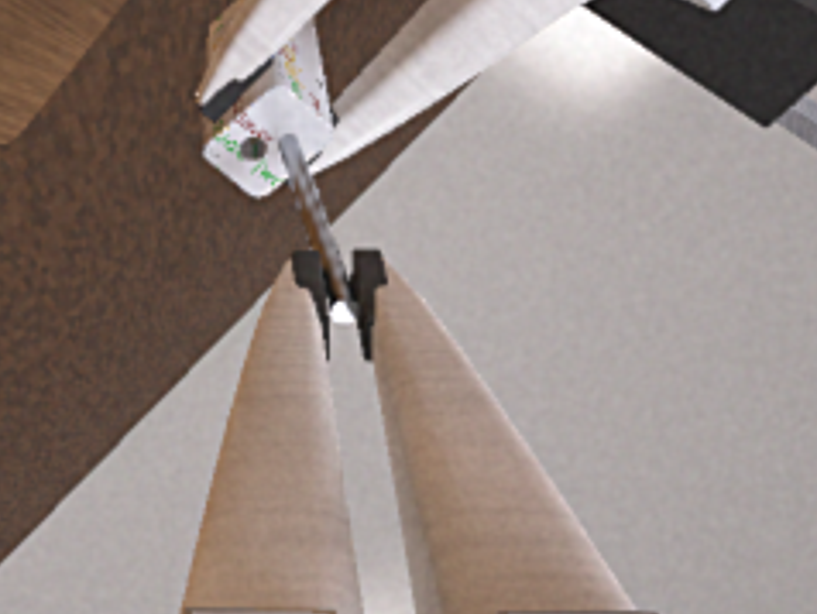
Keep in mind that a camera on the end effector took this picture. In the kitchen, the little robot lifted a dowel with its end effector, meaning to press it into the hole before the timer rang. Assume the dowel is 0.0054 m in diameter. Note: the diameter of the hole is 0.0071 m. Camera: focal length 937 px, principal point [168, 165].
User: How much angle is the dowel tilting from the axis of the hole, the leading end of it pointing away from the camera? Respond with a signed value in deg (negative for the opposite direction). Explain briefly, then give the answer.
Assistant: If it were straight, the dowel would be seen about 32° from end-on
It's seen about 30° from end-on
Its back end leans 32 - 30 = 2° towards the camera, so its leading end points away from the camera
So: +2
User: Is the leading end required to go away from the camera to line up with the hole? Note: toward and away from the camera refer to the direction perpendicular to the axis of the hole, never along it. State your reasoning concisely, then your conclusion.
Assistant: Leading end at [288, 143], hole at [253, 149]
Gap along the axis ≈ 1.5 mm
Pushed straight in, it lands at [288, 140]
Its miss has a component of 6.3 px towards the camera
Scale that way ≈ 3.28 px/mm
Offset = 6.3 / 3.28 = 1.9 mm
So: Yes
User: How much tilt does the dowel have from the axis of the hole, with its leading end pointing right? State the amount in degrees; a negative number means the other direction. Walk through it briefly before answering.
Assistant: Leading end at [288, 143]
50 mm back along its center line: [327, 255]
If it were straight, that would be at [300, 267]
The difference has a component of 26.8 px right
At about 4.8 px/mm, that's 26.8 / 4.8 = 5.6 mm
Its back end leans asin(5.6 / 50) = 6° that way, so its leading end points left
So: -6
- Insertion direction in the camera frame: [0.06, -0.55, 0.84]
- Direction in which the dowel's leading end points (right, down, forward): [-0.05, -0.49, 0.87]
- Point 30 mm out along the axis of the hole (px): [255, 217]
